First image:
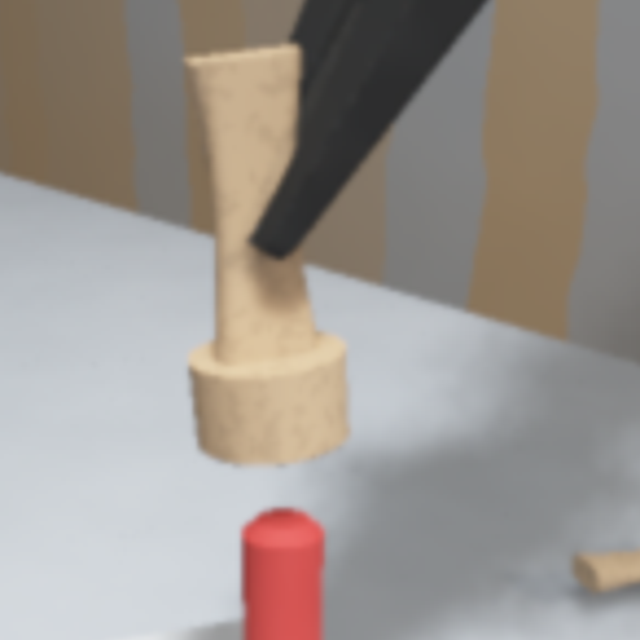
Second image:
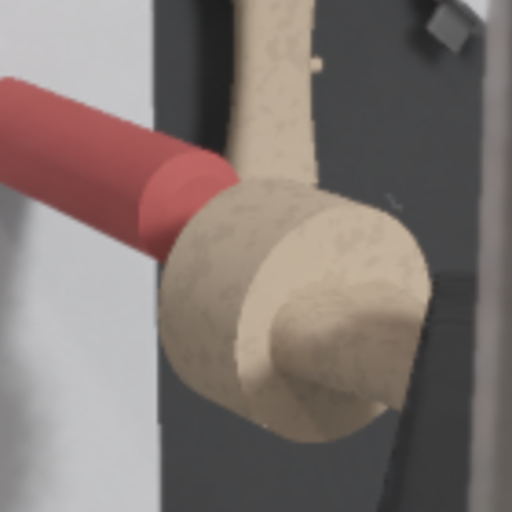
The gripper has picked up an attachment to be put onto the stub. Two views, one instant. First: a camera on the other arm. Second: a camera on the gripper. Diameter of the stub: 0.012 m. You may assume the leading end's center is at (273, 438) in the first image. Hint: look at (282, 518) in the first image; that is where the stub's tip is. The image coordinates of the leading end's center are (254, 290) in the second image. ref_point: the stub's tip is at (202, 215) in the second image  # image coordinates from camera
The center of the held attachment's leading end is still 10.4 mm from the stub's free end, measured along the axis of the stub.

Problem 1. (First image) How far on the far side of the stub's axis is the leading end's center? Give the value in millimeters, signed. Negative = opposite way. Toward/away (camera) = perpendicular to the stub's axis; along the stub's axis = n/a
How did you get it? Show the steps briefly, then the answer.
The first image: leading end at (273, 438), stub at (282, 518)
The second image: leading end at (254, 290), stub at (202, 215)
Let g be the gap along the axis, d the offset away from the first image's camera, and s the offset to the right in the first image
s ≈ -1.3 mm
In the first image it looks 11.4 mm out along the axis: 0.92 g + 0.39 d = 11.4
In the second image it looks 4.5 mm across the axis (down is positive): 0.99 d + 0.13 s = 4.5
Solving: g = 10.4 mm, d = 4.7 mm
Answer: +4.7
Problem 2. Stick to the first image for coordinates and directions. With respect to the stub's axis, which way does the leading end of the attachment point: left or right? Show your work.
Leading end at (273, 438)
50 mm back along its center line: (242, 57)
If it were straight, that would be at (272, 55)
The difference has a component of 29.4 px left
At about 7.97 px/mm, that's 29.4 / 7.97 = 3.7 mm
Its tail end leans asin(3.7 / 50) = 4° that way, so its leading end points right
Answer: right
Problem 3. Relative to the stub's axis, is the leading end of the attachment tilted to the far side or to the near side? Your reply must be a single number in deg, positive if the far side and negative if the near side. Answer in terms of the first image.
+1
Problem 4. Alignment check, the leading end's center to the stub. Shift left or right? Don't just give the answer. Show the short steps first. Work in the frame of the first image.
Leading end at (273, 438), stub at (282, 518)
Gap along the axis ≈ 10.4 mm
Pushed straight on, it lands at (273, 506)
Its miss has a component of 9.0 px left
Scale that way ≈ 6.85 px/mm
Offset = 9.0 / 6.85 = 1.3 mm
Answer: right
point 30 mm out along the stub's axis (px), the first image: (282, 309)
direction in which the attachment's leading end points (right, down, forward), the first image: [0.09, 0.87, 0.49]
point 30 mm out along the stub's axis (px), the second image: (378, 294)
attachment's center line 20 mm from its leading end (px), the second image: (389, 348)
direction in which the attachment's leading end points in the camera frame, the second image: [-0.58, -0.29, 0.76]
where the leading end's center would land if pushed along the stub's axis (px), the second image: (198, 263)
